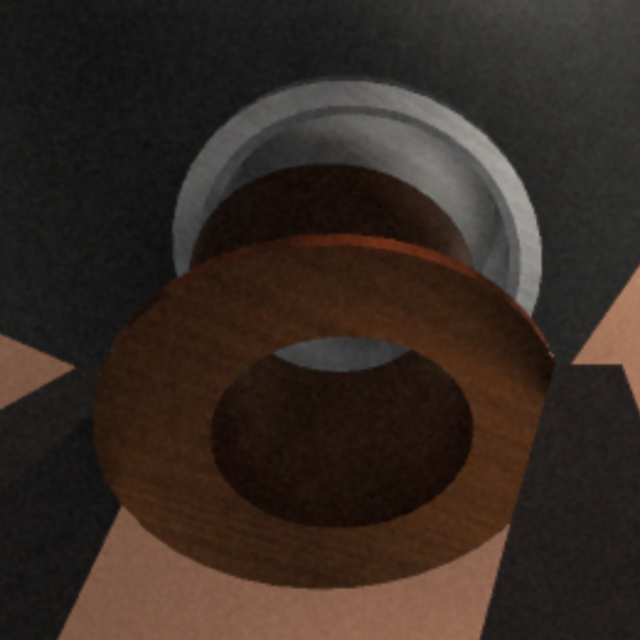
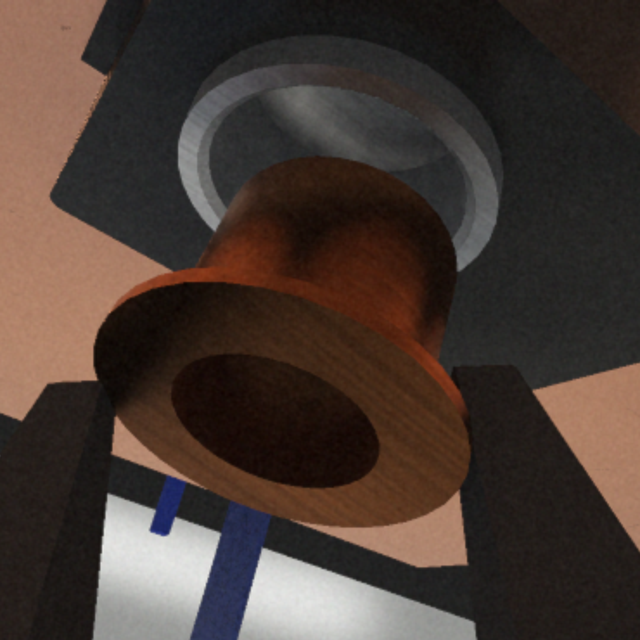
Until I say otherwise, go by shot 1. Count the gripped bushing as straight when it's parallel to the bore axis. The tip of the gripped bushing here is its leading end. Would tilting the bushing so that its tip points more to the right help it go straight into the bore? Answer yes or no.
yes

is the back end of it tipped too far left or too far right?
right

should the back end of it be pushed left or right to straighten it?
left

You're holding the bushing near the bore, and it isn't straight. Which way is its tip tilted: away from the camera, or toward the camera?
toward

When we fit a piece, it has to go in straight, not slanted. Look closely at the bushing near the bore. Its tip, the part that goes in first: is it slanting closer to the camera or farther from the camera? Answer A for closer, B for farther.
A

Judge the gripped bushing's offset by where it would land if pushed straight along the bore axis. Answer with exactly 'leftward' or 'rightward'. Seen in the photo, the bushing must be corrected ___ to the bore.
rightward

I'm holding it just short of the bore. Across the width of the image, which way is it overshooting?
To the left.

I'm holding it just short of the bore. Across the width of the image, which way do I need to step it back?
To the right.
